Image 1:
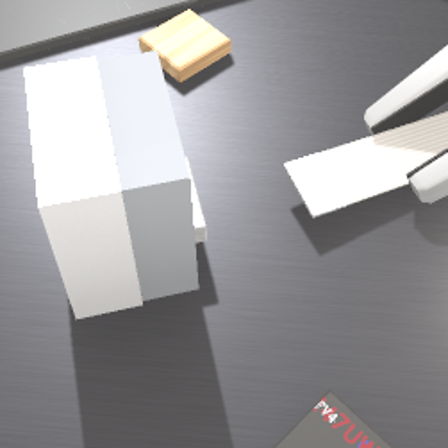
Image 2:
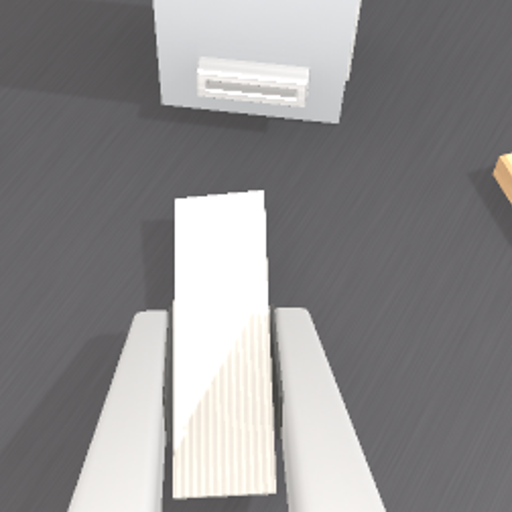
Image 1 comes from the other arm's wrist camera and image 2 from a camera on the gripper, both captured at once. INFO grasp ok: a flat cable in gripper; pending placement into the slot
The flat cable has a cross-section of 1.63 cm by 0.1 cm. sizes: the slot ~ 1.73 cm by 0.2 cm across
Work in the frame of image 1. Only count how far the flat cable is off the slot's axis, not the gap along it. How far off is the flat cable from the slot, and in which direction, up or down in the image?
3.0 mm down
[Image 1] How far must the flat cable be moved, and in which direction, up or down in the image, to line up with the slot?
3.0 mm up
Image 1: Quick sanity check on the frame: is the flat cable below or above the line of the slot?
Below
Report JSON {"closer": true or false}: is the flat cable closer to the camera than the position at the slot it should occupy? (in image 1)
{"closer": false}
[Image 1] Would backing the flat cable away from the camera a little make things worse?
Yes
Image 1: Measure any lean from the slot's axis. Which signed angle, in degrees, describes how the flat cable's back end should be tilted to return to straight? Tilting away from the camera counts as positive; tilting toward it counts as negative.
-9.3°
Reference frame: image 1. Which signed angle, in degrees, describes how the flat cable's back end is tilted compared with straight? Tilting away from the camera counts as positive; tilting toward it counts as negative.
+9.3°
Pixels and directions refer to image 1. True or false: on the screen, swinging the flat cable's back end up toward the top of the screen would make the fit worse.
True
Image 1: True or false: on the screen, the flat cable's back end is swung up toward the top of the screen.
True
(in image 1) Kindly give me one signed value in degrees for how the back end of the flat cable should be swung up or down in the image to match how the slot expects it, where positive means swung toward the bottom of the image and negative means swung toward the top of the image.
+6.6°
